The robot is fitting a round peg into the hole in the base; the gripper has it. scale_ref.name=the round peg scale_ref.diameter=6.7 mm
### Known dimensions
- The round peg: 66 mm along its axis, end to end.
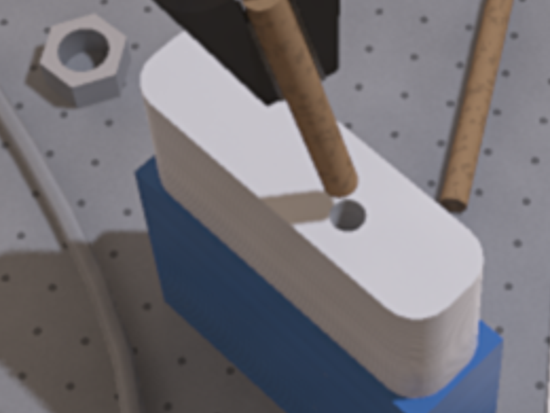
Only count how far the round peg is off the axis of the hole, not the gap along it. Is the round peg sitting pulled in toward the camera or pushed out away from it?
Pushed out away from the camera, 2.5 mm.
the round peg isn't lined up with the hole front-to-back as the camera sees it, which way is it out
back, away from the camera
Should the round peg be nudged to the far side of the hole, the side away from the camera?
No
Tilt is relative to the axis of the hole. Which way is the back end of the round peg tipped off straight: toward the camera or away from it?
The back end is tipped toward the camera.
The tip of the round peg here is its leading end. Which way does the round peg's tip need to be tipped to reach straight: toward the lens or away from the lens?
Toward the lens, by 3°.
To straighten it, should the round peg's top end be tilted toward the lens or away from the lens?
Away from the lens, 3 degrees.
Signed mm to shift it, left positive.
-1.0 mm
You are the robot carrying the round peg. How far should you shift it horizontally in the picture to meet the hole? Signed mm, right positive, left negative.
+1.0 mm
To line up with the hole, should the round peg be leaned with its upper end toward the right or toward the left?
Its upper end should be leaned toward the right.
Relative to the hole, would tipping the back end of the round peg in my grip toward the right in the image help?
Yes
